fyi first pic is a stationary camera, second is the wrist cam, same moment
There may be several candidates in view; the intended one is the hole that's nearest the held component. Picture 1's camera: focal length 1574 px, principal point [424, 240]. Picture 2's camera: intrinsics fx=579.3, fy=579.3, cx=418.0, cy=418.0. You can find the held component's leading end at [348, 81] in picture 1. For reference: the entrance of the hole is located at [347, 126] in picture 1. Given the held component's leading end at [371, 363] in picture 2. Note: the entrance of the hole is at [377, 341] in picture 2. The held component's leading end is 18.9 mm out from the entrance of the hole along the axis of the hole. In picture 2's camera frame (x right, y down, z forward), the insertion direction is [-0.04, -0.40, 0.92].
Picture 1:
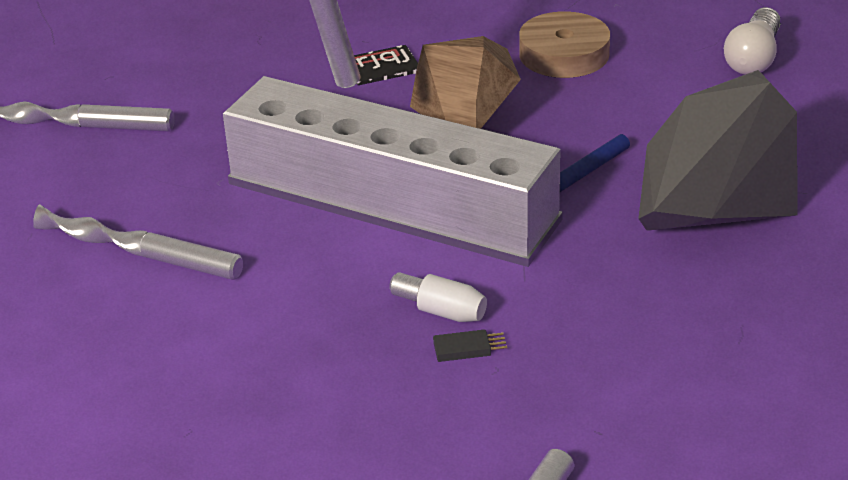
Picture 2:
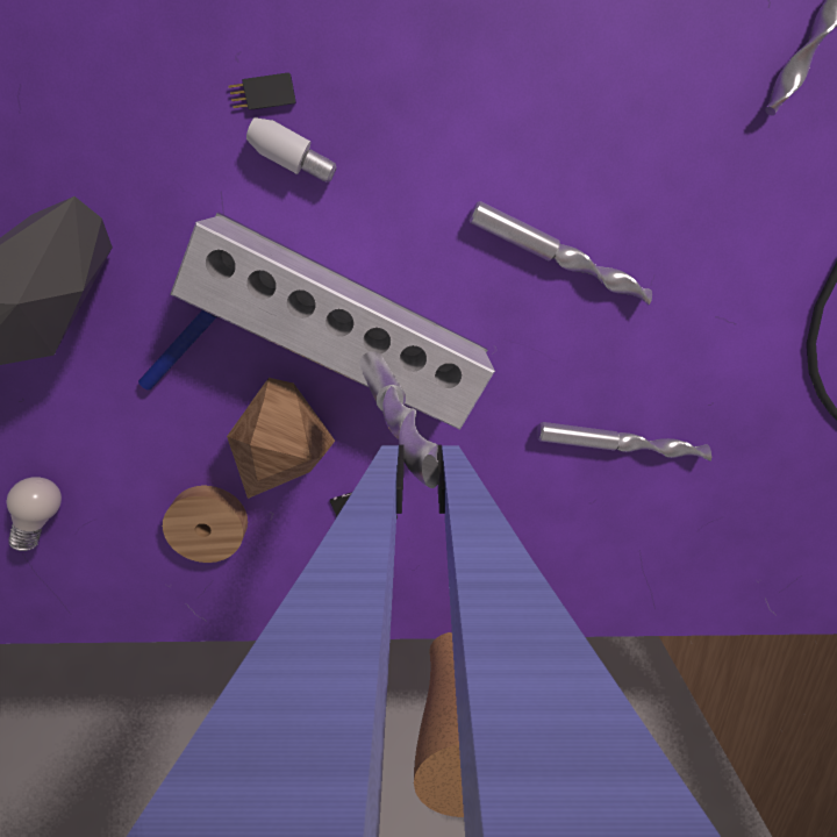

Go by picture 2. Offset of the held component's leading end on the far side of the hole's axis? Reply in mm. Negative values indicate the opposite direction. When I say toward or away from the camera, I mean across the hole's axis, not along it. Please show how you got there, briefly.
Picture 2: leading end at [371, 363], hole at [377, 341]
Picture 1: leading end at [348, 81], hole at [347, 126]
Let g be the gap along the axis, d the offset away from picture 2's camera, and s the offset to the right in picture 2
s ≈ -1.3 mm
In picture 2 it looks 9.1 mm out along the axis: 0.27 g + 0.96 d + 0.01 s = 9.1
In picture 1 it looks 17.9 mm out along the axis: 0.84 g + 0.53 d + 0.11 s = 17.9
Solving: g = 18.8 mm, d = 4.2 mm
So: 4.2
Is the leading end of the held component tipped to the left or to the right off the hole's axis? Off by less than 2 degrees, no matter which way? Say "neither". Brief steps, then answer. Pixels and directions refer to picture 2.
Leading end at [371, 363]
50 mm back along its center line: [395, 407]
If it were straight, that would be at [365, 409]
The difference has a component of 29.7 px to the right
At about 3.05 px/mm, that's 29.7 / 3.05 = 9.7 mm
Its rear end leans asin(9.7 / 50) = 11° that way, so its leading end points to the left
So: Left
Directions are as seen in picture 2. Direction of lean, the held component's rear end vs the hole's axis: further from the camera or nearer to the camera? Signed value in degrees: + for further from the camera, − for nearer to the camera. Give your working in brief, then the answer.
Leading end at [371, 363]
50 mm back along its center line: [395, 407]
If it were straight, that would be at [365, 409]
The difference has a component of 4.4 px nearer to the camera
At about 2.81 px/mm, that's 4.4 / 2.81 = 1.6 mm
Its rear end leans asin(1.6 / 50) = 2° that way, so its leading end points further from the camera
So: -2
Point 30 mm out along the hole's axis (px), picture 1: [342, 63]
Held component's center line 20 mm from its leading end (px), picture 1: [335, 40]
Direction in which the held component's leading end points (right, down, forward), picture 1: [0.23, 0.77, 0.59]
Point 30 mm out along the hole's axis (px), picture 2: [374, 362]
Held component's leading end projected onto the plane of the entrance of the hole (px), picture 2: [373, 349]
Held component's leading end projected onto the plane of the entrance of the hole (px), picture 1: [351, 121]
